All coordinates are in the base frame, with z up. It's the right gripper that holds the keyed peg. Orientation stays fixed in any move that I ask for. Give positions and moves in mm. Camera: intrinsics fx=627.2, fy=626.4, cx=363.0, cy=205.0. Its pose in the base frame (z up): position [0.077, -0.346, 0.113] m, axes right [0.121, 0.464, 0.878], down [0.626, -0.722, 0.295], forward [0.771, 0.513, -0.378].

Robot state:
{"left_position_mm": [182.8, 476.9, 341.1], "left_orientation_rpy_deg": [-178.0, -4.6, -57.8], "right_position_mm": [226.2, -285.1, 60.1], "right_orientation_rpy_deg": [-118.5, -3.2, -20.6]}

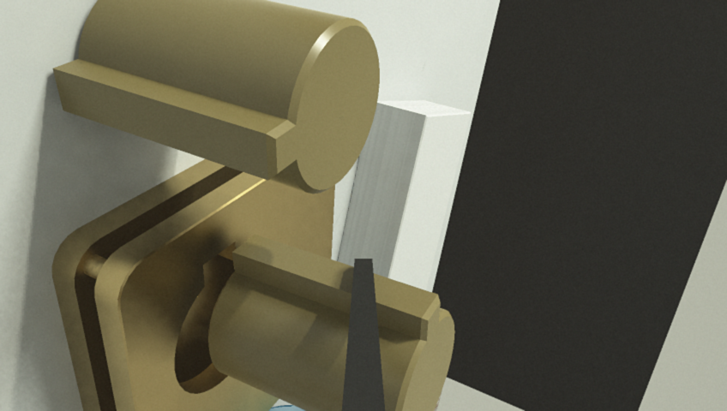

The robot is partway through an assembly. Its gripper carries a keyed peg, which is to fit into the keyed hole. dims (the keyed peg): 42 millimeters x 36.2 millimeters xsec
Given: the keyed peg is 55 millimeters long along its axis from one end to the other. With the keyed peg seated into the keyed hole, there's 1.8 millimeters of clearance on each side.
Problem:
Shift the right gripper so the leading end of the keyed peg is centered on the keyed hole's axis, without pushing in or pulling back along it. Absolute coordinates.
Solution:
[228.9, -291.2, 60.1]

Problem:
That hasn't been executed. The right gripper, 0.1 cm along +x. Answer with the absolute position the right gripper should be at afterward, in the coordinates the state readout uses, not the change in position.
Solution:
[227.2, -285.1, 60.1]
